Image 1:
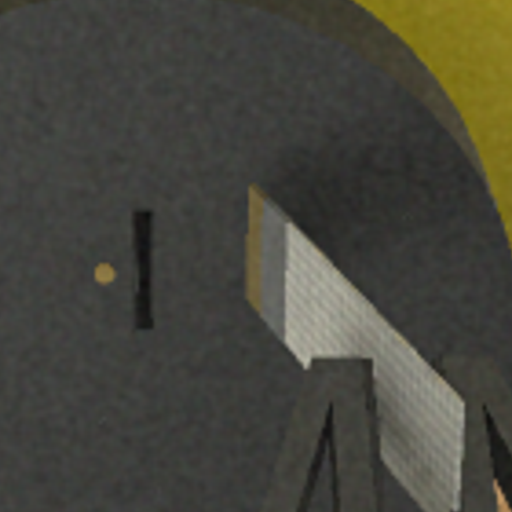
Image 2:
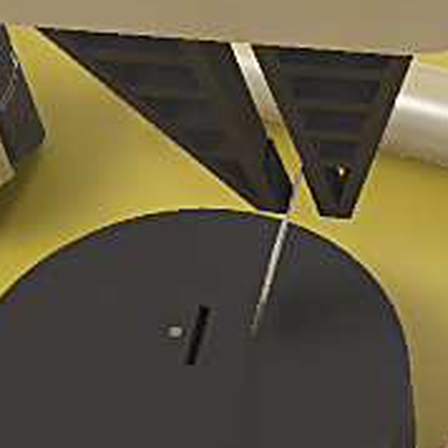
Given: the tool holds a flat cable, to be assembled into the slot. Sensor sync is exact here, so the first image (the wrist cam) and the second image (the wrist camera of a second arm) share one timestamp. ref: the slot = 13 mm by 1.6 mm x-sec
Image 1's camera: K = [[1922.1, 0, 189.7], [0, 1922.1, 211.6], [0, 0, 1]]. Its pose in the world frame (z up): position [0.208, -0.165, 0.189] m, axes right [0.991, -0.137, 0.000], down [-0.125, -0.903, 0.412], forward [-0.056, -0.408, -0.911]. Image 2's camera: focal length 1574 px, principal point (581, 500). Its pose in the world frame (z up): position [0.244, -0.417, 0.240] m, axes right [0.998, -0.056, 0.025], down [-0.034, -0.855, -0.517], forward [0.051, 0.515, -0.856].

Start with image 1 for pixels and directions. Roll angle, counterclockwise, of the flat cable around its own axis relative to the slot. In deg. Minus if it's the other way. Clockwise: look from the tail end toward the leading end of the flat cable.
0
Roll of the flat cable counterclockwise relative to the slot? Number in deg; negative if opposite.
0
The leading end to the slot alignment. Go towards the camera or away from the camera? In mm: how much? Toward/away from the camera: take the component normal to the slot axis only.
4.6 mm away
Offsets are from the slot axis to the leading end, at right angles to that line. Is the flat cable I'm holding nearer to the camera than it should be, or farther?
It's nearer than it should be.
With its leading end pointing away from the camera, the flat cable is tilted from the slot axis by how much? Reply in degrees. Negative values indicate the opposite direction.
+1
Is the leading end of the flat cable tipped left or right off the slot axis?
left
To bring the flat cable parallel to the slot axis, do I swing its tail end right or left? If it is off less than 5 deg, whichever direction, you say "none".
left
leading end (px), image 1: (251, 242)
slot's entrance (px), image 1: (144, 272)
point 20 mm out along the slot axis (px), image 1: (139, 370)
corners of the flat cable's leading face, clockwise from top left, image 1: (248, 184), (255, 183), (254, 298), (247, 299)
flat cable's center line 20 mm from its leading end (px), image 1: (328, 329)
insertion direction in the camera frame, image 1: [0.00, -0.41, 0.91]
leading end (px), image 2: (260, 308)
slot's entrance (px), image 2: (198, 334)
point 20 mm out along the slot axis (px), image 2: (175, 260)
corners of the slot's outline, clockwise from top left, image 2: (201, 304), (210, 305), (194, 364), (185, 364)
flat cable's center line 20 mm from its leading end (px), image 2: (280, 236)
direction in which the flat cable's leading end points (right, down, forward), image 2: [-0.34, 0.49, 0.81]
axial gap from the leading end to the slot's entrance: 2.9 mm
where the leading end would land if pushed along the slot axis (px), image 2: (262, 318)
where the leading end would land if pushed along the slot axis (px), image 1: (250, 229)
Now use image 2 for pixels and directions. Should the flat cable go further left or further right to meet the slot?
left
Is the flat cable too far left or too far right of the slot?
right
